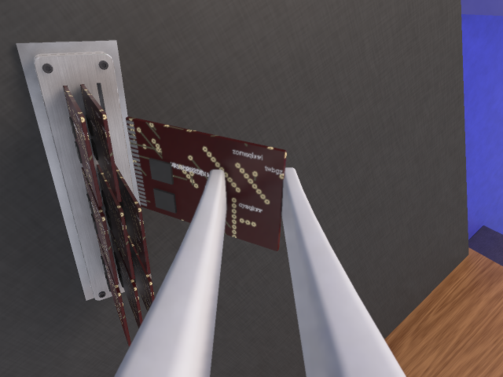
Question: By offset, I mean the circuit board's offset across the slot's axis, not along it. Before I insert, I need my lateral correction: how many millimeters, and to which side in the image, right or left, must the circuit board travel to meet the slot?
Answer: 1 mm, right

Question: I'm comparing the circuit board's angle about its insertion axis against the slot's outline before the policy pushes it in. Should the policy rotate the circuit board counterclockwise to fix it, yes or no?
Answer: No.

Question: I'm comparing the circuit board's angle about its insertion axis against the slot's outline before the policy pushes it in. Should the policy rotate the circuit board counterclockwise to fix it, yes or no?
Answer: No.

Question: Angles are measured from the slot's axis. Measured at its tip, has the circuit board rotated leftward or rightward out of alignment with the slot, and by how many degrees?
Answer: Leftward, 34°

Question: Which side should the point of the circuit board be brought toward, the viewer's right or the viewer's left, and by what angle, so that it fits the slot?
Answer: The viewer's right, 34°
